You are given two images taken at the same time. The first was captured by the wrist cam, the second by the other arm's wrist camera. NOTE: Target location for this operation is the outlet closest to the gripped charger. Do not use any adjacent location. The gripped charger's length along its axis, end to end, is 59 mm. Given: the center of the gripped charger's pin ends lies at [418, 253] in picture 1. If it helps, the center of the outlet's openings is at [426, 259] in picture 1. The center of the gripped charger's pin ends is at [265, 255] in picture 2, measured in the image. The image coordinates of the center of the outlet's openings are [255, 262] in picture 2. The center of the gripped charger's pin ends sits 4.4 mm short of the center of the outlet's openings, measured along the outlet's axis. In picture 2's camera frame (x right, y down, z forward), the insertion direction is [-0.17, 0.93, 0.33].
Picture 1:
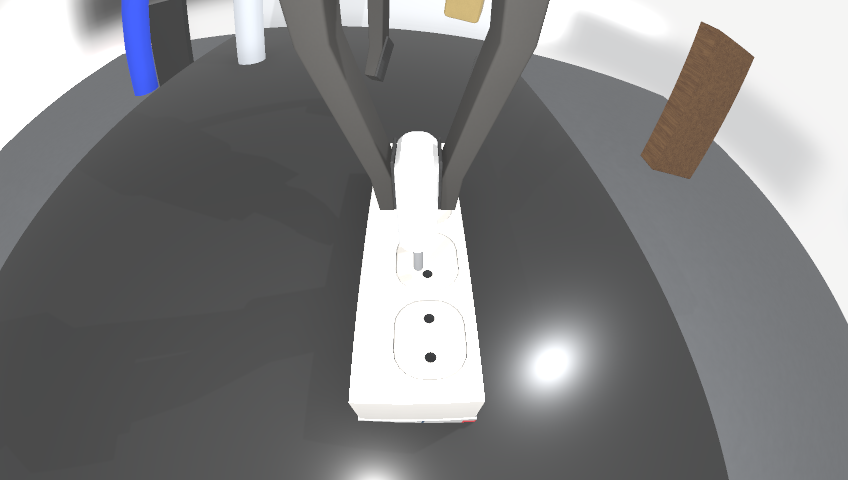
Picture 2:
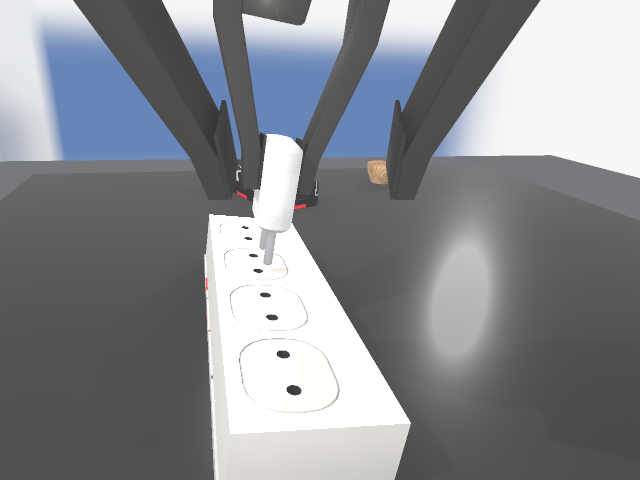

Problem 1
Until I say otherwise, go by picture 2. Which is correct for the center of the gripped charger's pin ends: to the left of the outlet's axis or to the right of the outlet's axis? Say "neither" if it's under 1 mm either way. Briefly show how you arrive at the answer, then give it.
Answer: Tip at [265, 255], outlet at [255, 262]
Gap along the axis ≈ 4.4 mm
Pushed straight in, it lands at [264, 263]
Its miss has a component of 8.3 px to the right
Scale that way ≈ 1.97 px/mm
Offset = 8.3 / 1.97 = 4.2 mm
Answer: Right

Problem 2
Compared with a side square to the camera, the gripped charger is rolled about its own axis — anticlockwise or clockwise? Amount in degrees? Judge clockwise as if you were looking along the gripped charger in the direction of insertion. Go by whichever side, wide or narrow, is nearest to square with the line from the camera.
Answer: Anticlockwise, 10°

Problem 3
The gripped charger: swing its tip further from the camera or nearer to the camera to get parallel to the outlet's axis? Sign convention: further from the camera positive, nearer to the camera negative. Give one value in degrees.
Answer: -1
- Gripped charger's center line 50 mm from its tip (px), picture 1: [417, 169]
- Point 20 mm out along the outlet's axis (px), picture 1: [427, 231]
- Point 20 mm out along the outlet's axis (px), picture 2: [260, 226]
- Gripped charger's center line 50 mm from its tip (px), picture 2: [279, 159]
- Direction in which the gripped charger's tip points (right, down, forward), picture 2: [-0.18, 0.92, 0.34]
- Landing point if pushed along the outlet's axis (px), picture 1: [418, 258]

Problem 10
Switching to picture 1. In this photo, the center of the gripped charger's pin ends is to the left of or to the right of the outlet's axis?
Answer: Left

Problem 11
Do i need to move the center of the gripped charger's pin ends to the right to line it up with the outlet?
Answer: Yes
